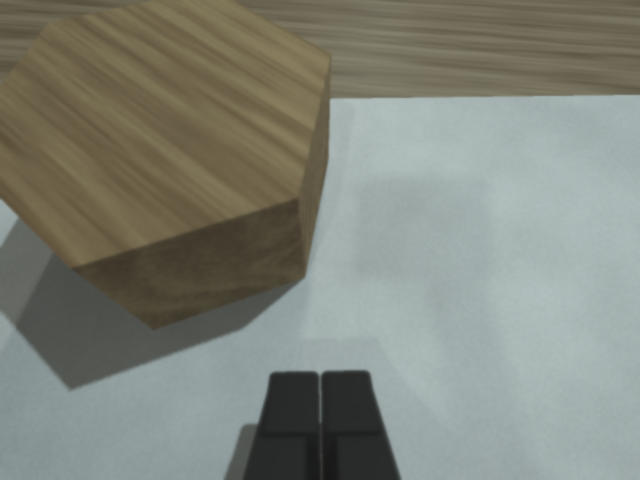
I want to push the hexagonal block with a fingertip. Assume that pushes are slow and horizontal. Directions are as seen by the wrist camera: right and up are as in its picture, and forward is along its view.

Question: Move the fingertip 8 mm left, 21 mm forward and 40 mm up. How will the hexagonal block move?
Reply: It slides, and turns counterclockwise by about 15° (seen from above).

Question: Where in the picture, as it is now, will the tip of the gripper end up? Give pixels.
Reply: (289, 208)

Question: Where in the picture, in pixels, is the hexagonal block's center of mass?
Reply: (182, 155)

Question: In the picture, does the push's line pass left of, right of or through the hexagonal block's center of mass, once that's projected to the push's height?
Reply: Right of it

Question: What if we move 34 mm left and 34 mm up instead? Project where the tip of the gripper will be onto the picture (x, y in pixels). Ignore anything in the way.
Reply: (146, 231)
